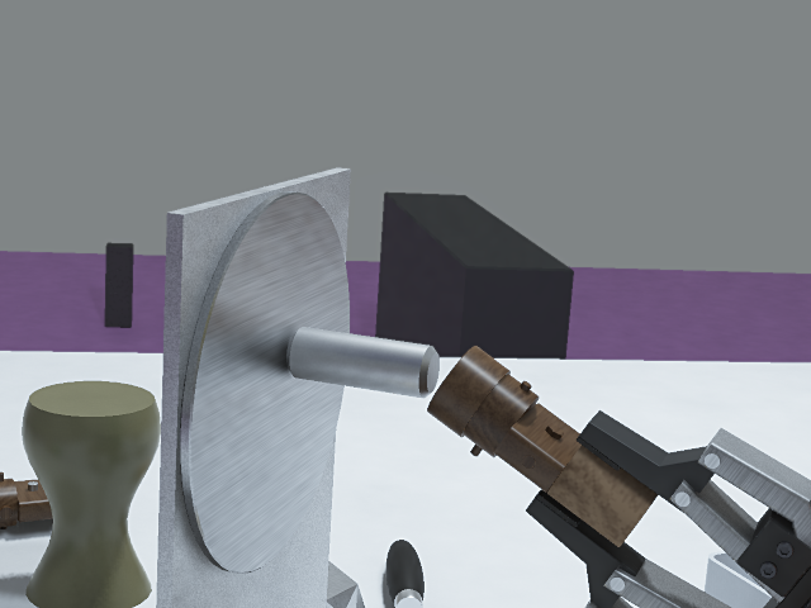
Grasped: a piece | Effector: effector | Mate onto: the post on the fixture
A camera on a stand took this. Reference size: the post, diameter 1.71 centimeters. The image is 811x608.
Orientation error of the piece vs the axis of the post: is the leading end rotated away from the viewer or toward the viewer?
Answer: Toward
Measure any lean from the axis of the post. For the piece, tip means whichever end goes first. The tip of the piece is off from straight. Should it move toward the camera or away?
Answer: away
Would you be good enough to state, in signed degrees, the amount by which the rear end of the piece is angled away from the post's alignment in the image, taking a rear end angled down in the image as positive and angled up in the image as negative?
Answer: +28°
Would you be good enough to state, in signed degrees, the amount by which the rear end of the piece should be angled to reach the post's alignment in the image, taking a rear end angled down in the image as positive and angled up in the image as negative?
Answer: -28°
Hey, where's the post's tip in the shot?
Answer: (433, 373)
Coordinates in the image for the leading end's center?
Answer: (451, 378)
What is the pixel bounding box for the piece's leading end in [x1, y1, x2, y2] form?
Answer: [426, 345, 476, 411]
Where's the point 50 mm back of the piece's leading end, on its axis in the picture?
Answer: (579, 474)
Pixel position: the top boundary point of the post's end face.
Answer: (436, 352)
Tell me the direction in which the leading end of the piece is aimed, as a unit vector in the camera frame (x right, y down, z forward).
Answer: [-0.79, -0.58, 0.19]
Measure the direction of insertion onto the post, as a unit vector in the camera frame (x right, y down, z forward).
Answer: [-0.94, -0.13, 0.31]
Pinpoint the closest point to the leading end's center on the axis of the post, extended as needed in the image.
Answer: (453, 376)
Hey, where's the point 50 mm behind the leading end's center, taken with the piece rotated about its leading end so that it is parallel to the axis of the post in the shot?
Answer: (607, 402)
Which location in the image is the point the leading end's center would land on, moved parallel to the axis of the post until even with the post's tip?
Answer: (431, 375)
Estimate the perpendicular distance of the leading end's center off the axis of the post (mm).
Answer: 2 mm
